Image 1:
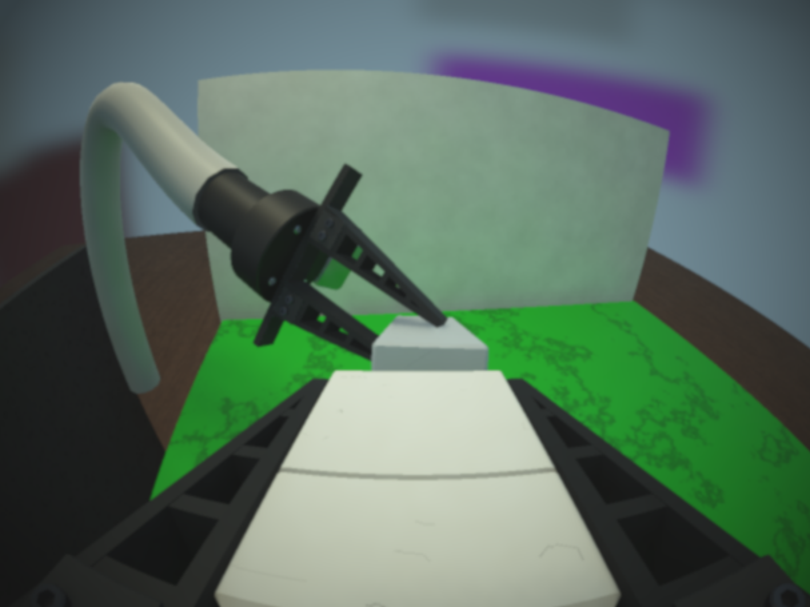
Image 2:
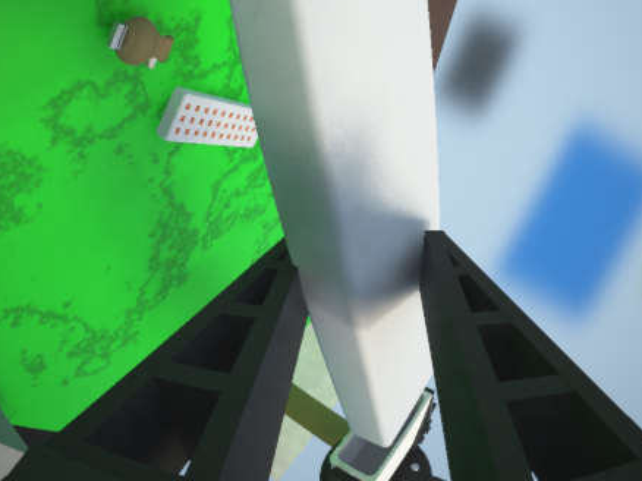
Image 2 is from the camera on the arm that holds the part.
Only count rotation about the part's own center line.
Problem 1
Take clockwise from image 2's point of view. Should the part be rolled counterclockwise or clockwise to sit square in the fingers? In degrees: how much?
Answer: Counterclockwise, 29°
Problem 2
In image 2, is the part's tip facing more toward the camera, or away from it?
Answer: Away
